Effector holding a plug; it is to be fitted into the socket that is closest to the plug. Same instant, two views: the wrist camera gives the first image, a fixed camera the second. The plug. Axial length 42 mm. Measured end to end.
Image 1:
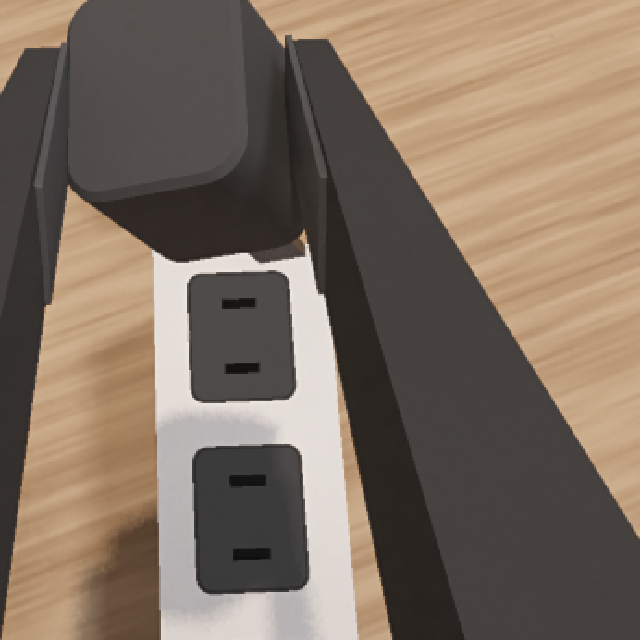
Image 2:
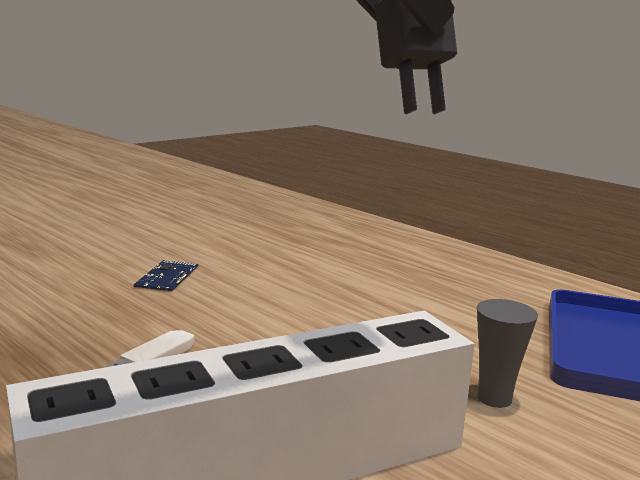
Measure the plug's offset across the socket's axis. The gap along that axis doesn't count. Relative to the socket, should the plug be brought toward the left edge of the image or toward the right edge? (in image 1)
It should be brought toward the left edge.
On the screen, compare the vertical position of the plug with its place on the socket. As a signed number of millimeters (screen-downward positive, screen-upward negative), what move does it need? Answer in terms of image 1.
-6 mm
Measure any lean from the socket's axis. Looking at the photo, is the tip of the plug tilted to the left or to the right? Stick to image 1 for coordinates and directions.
To the right.
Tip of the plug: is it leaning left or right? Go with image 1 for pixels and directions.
Right.
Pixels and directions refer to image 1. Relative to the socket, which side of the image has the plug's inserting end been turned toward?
Right
